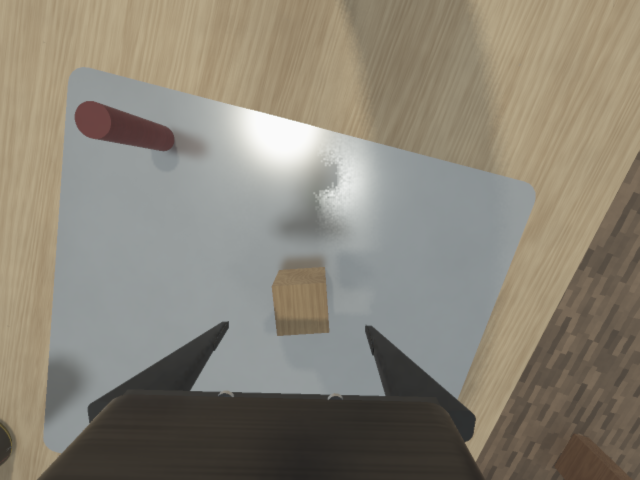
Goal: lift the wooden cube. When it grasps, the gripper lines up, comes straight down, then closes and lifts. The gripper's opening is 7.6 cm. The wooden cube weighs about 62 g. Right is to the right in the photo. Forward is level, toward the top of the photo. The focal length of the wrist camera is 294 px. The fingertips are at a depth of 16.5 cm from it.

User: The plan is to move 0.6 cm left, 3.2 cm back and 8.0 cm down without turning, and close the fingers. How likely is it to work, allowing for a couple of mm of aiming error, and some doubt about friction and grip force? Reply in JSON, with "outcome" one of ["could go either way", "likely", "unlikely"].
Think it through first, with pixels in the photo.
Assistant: Open fingertips: (253, 313) and (343, 315)
Their height above the table: 5.5 cm
Way in: clear.
Between the pads: nothing. They close 0.8 cm short of it.
Answer: {"outcome": "unlikely"}
